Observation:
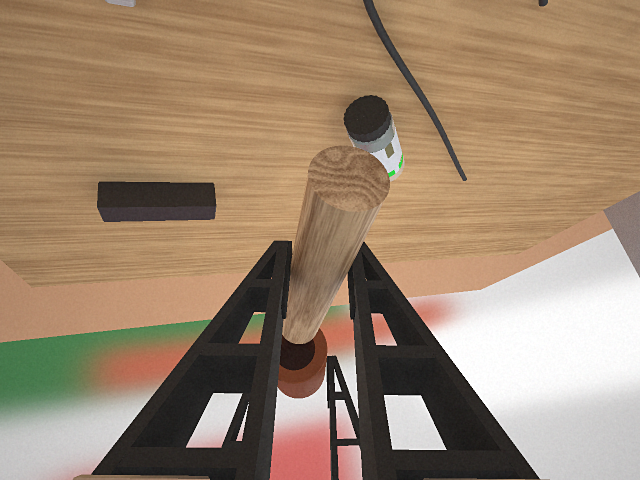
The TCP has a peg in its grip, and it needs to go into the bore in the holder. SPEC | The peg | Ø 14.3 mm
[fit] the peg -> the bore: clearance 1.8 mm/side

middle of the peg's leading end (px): (299, 324)
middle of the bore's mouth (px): (294, 348)
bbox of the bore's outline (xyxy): [273, 328, 315, 370]
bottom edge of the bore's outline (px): (293, 370)
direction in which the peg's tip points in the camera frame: [-0.15, 0.48, 0.86]
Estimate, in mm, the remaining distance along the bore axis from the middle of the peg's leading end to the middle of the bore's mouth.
Hard to tell when looking along the axis: roughly 15 to 33 mm. A side view would help.
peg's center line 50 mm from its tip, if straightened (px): (290, 265)
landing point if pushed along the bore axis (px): (301, 343)
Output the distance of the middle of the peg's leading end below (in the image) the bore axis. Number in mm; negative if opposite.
-2.4
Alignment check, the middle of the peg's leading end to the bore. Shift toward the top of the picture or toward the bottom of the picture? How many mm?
down, 2.4 mm
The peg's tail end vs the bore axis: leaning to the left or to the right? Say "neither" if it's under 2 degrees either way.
right
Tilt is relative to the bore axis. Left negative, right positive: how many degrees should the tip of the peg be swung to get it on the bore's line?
8°
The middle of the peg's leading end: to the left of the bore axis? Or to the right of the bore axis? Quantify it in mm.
right, 3.0 mm
